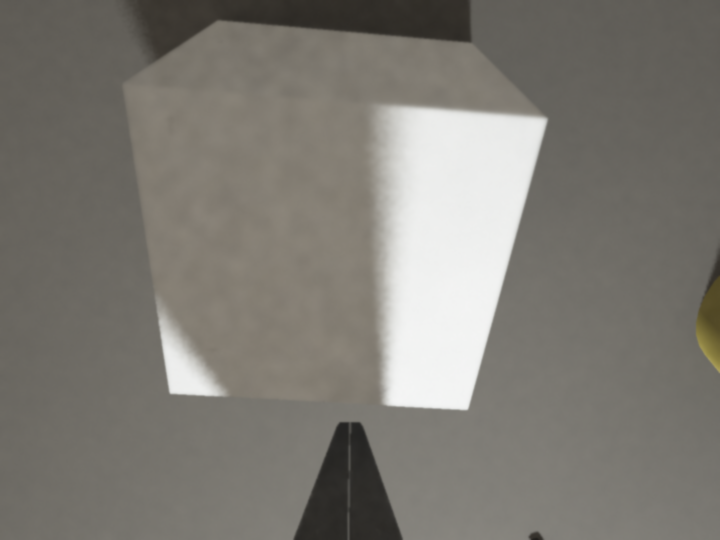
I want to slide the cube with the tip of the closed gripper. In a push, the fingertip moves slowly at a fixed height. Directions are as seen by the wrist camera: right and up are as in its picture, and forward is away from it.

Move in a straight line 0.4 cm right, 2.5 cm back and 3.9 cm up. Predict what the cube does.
It slides, and turns counterclockwise by about 5° (seen from above).
